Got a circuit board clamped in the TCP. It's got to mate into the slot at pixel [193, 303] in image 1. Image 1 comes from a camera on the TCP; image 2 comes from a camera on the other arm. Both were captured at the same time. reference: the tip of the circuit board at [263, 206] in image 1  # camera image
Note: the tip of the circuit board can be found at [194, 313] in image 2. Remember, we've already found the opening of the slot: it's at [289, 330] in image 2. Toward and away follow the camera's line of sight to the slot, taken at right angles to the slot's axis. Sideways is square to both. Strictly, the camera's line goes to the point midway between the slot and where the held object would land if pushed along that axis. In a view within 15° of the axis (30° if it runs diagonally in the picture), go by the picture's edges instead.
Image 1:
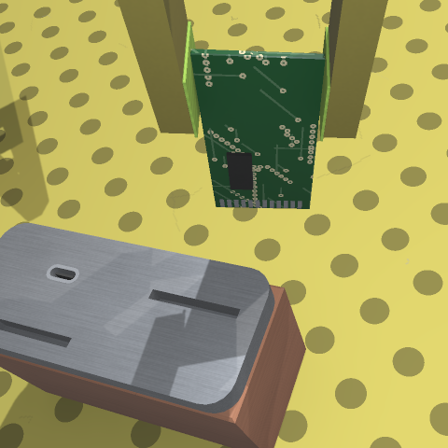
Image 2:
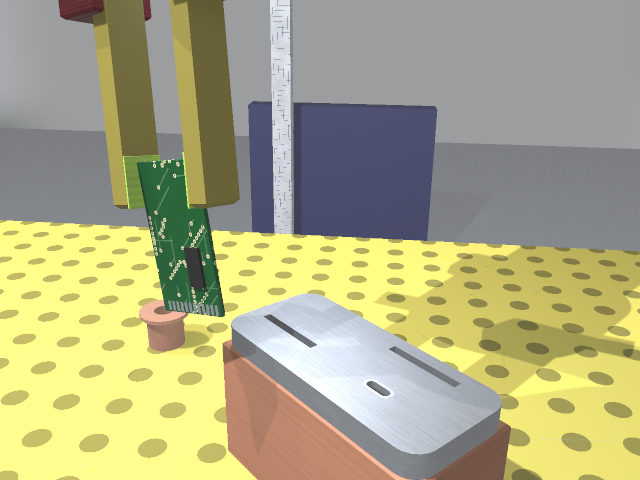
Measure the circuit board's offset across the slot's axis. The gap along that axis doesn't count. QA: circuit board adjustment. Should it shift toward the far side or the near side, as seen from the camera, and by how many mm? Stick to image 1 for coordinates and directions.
Near side, 12.5 mm
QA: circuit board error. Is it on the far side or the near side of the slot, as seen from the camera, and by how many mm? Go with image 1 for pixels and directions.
Far side, 12.5 mm
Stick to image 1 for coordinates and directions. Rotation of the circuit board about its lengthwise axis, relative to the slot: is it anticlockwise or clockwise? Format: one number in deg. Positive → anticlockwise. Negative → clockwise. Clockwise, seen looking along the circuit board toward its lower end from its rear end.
18
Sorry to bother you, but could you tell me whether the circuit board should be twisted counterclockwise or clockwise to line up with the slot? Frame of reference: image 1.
Clockwise
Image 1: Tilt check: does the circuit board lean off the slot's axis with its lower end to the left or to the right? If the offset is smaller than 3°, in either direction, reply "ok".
Left
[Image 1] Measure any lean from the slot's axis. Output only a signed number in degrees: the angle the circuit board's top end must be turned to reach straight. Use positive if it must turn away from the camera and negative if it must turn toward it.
7
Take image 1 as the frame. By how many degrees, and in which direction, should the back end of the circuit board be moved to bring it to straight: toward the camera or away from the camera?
7°, away from the camera
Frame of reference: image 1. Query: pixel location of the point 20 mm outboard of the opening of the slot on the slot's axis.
[168, 268]
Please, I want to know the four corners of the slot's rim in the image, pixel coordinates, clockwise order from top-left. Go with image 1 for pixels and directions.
[152, 289], [240, 309], [236, 318], [148, 298]
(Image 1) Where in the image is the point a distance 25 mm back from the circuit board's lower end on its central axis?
[261, 146]
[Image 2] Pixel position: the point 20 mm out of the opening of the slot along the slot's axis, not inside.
[288, 279]
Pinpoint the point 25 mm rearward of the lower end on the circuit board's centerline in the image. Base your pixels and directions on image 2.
[181, 242]
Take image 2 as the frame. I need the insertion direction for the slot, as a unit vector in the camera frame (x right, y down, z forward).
[-0.01, 0.93, 0.36]
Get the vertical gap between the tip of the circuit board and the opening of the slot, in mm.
11.1
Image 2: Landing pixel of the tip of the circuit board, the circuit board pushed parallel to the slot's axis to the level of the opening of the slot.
[196, 341]
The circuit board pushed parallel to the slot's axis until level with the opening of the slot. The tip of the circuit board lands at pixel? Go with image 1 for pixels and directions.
[270, 228]
